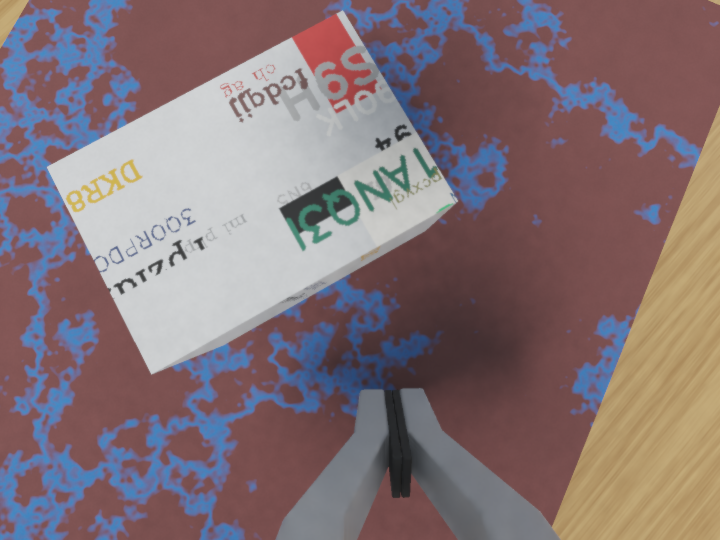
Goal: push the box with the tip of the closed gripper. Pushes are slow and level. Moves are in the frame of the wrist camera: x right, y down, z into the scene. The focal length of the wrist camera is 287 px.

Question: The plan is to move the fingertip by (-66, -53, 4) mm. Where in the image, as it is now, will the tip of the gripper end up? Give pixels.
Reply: (210, 256)

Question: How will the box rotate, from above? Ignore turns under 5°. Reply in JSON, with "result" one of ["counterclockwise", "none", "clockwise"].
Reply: {"result": "clockwise"}

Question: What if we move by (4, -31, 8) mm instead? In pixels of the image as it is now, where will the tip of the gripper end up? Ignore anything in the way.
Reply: (398, 315)
